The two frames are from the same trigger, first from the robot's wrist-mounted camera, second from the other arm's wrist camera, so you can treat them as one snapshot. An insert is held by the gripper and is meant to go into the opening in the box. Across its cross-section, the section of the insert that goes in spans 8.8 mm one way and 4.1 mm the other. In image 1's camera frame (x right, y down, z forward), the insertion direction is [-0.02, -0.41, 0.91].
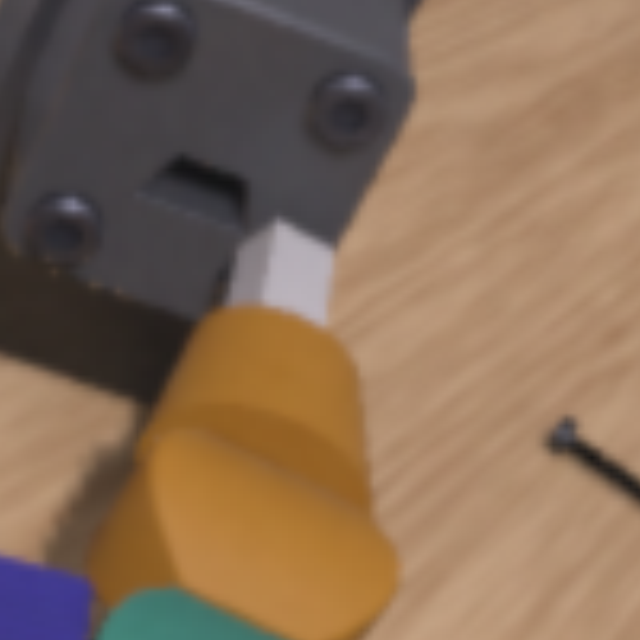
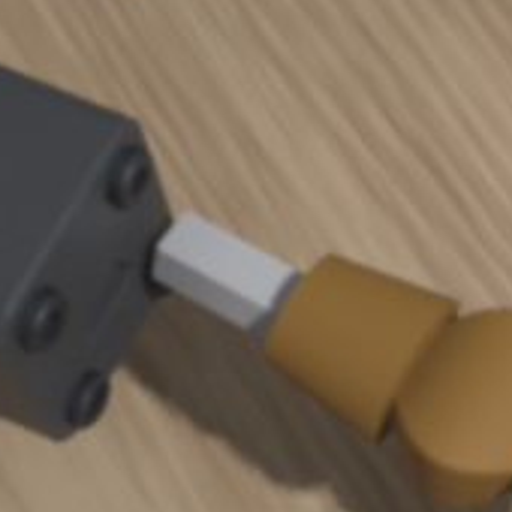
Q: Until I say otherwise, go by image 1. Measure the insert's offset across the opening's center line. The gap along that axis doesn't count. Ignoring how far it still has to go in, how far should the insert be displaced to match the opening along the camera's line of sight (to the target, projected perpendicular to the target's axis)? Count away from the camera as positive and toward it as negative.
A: -4.4 mm

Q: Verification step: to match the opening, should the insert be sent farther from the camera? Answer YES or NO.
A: NO
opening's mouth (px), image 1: [201, 190]
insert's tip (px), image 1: [294, 251]
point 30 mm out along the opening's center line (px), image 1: [190, 409]
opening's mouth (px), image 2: [109, 294]
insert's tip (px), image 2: [172, 237]
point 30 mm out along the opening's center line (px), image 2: [359, 401]
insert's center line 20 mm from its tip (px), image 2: [327, 323]
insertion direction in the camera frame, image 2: [-0.91, -0.38, 0.15]
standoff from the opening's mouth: 2.6 mm
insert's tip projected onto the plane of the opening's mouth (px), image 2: [152, 229]
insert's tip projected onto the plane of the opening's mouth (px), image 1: [294, 234]
